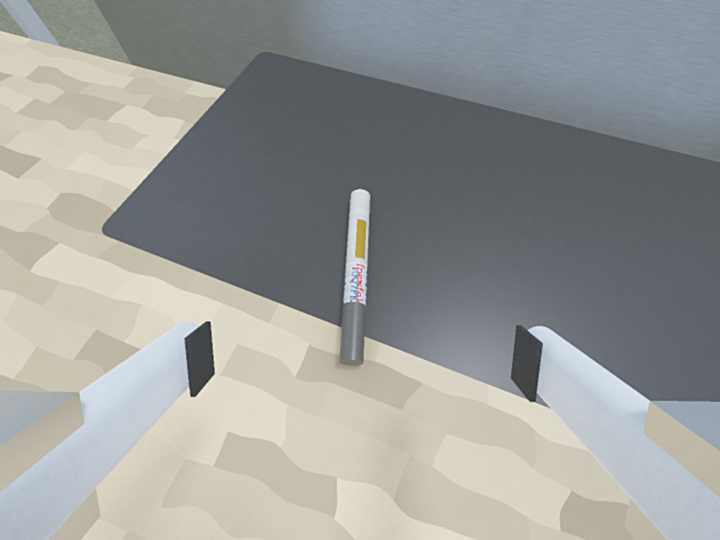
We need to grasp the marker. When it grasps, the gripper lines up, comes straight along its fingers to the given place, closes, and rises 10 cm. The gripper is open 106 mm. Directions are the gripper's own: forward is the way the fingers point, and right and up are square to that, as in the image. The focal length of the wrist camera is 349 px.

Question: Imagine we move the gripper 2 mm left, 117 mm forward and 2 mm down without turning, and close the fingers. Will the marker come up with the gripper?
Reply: No.
